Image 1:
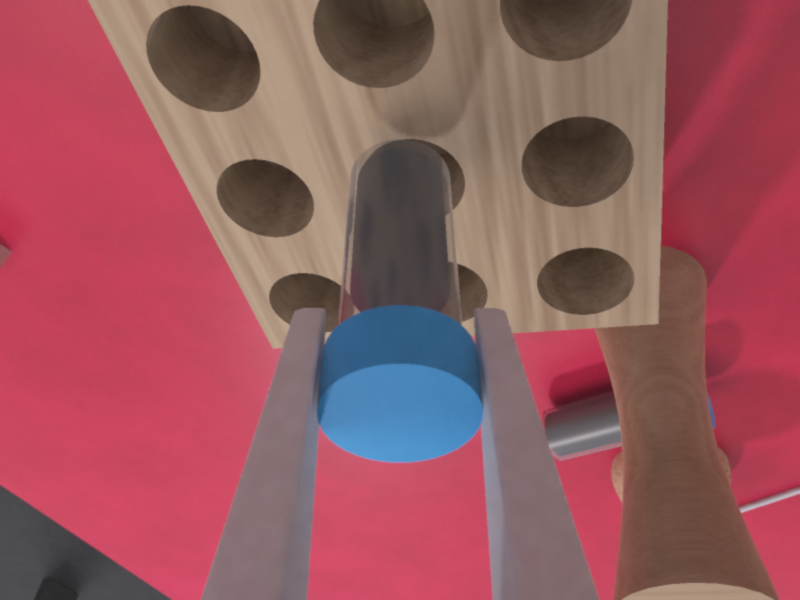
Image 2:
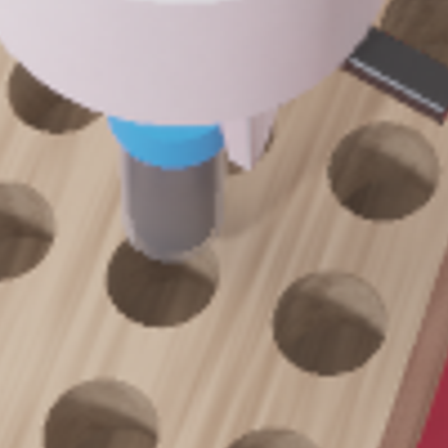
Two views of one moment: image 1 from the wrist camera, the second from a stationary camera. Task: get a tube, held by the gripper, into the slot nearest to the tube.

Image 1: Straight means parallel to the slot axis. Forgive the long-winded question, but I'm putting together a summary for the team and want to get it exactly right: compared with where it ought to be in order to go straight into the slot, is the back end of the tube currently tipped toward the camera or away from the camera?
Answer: Toward

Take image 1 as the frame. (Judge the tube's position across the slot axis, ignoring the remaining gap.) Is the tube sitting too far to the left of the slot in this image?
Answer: Yes

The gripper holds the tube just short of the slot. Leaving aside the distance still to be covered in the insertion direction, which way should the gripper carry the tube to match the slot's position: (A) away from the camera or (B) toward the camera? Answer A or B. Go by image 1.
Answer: A

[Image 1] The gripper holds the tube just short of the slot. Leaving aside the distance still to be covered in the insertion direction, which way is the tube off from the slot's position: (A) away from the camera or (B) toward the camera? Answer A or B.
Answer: B

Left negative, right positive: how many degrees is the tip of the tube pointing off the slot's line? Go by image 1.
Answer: -6°

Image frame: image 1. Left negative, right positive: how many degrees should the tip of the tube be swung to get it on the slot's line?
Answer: 6°
